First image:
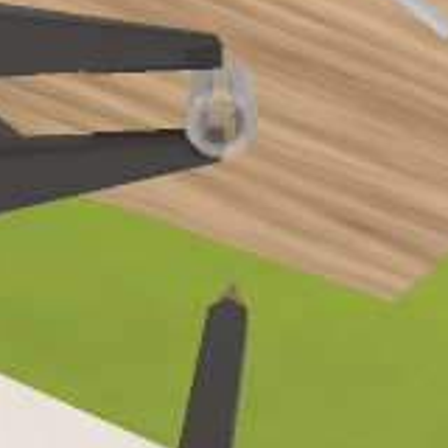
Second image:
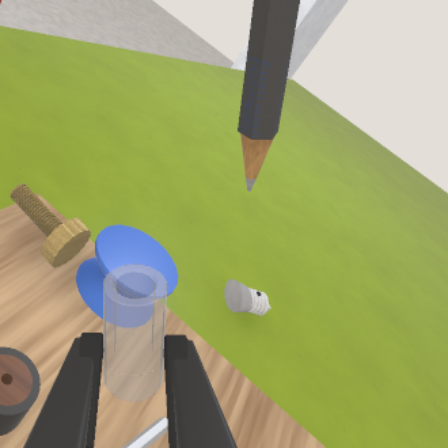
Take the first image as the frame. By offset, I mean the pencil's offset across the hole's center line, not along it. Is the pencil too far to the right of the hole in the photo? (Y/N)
Y
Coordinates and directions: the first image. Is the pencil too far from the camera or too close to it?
Too far from the camera, by 29.2 mm.
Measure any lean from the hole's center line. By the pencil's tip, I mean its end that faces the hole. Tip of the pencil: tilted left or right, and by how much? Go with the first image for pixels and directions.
Right by 5°
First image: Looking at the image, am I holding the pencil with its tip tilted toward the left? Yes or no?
No
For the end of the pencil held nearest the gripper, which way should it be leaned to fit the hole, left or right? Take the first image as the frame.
right
